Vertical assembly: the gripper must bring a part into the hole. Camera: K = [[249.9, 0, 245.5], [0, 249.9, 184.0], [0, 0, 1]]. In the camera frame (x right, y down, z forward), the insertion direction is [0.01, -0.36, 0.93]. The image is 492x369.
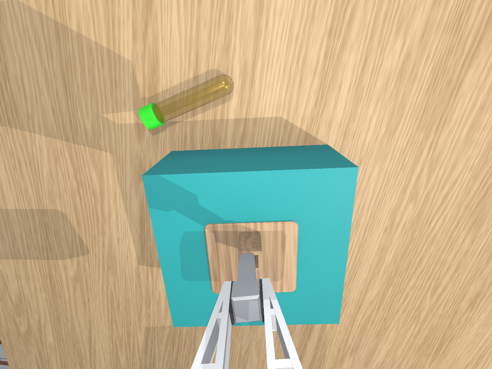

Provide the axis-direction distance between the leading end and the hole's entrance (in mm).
2.4
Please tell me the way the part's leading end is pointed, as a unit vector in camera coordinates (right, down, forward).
[0.01, -0.16, 0.99]
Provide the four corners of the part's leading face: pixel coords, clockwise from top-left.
[239, 254], [253, 252], [255, 266], [241, 267]
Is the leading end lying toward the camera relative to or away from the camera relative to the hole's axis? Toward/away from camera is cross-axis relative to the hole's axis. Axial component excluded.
Toward
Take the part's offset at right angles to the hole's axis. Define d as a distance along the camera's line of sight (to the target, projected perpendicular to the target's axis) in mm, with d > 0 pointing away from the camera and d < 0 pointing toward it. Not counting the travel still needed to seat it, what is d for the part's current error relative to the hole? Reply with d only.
-3.2
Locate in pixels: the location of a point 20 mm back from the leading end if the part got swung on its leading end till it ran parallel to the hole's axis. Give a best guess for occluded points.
[247, 284]
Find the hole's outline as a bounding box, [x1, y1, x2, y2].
[242, 255, 258, 268]
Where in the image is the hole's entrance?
[250, 261]
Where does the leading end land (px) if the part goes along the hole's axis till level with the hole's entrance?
[247, 257]
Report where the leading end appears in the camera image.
[247, 260]
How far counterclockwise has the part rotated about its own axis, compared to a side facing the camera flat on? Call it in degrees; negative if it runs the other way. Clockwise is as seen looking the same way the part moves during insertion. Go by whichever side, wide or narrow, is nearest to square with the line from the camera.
7
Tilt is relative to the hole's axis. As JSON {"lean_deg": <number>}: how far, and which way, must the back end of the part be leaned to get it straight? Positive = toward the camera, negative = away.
{"lean_deg": -12}
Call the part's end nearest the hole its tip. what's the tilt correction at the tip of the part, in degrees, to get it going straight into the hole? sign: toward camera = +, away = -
+12°
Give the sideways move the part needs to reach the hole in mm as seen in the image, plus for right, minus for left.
+1.7 mm
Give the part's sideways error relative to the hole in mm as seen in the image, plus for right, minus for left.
-1.7 mm
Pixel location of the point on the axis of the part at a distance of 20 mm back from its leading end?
[247, 277]
